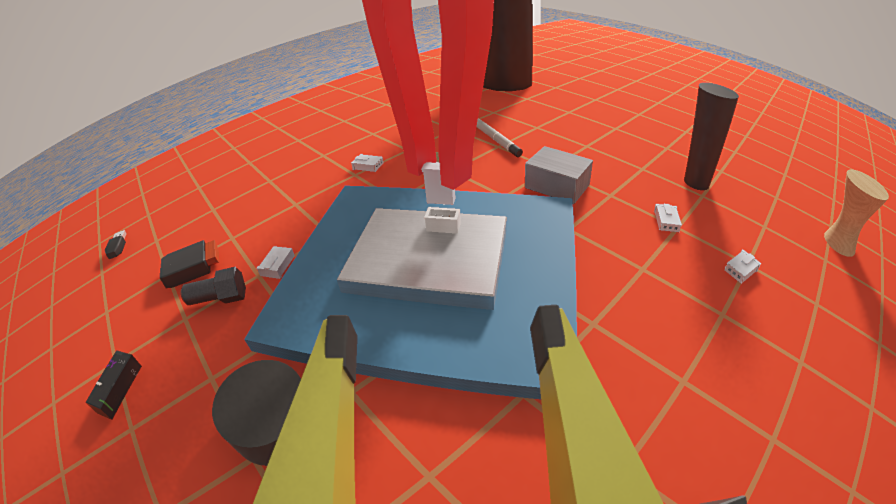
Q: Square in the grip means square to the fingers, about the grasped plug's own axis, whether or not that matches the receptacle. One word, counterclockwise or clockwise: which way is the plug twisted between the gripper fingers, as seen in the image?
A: counterclockwise
